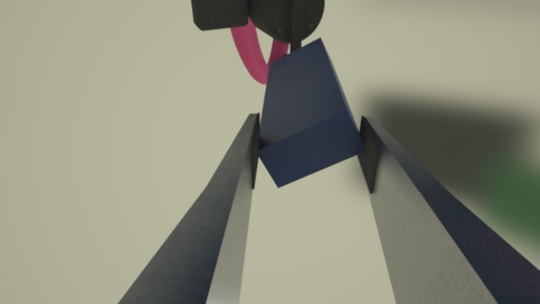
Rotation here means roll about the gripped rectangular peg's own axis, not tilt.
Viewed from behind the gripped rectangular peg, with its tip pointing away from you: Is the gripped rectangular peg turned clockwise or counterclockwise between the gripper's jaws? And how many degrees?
29° counterclockwise
